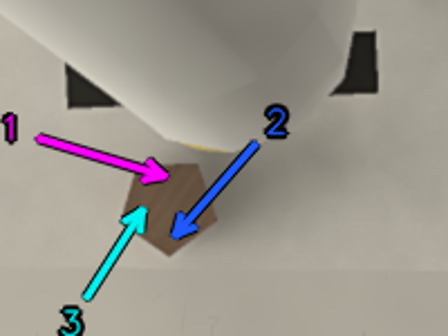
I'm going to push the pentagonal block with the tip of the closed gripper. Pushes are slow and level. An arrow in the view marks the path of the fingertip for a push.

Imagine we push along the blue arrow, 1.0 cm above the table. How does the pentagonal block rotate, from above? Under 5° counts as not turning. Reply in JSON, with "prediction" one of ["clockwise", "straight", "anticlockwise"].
{"prediction": "clockwise"}
